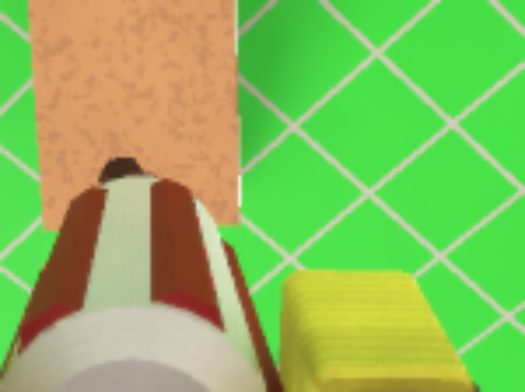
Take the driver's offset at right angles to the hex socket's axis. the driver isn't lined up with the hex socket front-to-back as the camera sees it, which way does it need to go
back, away from the camera
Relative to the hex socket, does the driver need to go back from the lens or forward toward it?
Back from the lens, 1 mm.
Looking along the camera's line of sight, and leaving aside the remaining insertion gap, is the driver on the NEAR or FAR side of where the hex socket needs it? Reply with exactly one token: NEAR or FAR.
NEAR
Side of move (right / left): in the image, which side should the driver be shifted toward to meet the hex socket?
Left
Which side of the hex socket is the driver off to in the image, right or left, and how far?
Right, 4 mm
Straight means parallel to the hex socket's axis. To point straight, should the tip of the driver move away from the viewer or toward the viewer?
toward
